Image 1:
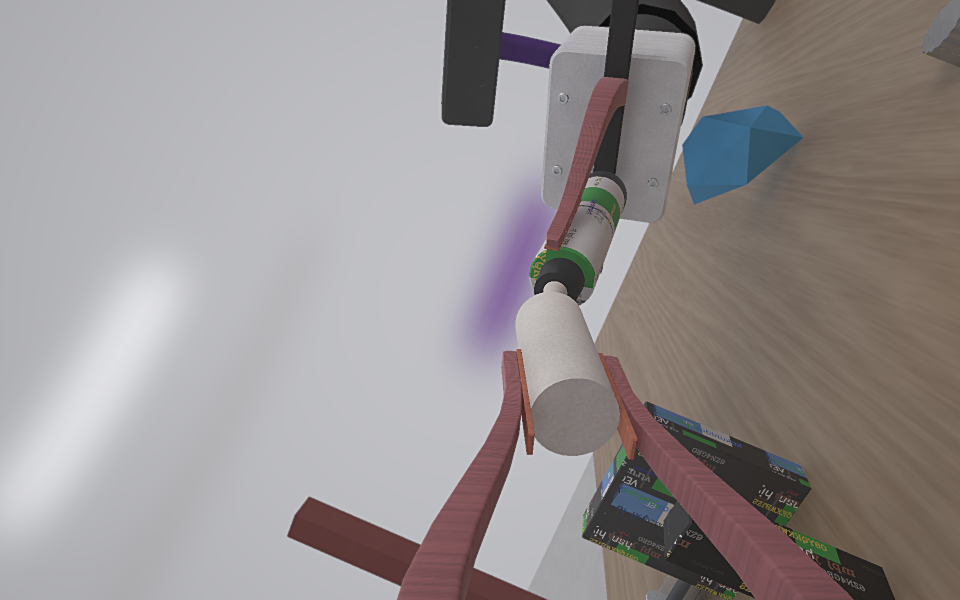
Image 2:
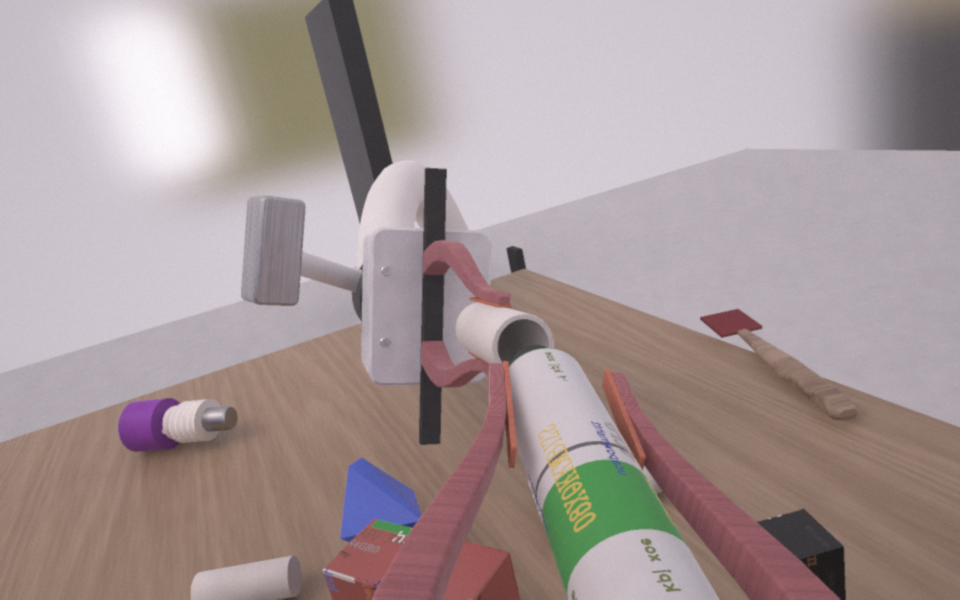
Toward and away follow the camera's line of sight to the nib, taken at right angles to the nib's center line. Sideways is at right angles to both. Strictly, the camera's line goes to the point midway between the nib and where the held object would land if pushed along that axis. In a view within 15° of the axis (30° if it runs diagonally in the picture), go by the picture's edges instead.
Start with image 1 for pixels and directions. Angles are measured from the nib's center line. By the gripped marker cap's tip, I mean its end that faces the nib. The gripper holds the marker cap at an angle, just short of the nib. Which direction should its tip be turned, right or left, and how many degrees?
Right, 15.2 degrees
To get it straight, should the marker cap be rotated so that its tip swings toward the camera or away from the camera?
Toward the camera
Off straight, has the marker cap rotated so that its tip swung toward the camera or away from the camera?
Away from the camera
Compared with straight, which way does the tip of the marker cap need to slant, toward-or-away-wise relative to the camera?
Toward the camera
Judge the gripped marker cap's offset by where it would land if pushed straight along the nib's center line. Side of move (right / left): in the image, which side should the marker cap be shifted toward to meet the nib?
Left
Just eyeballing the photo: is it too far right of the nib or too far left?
It's too far right.
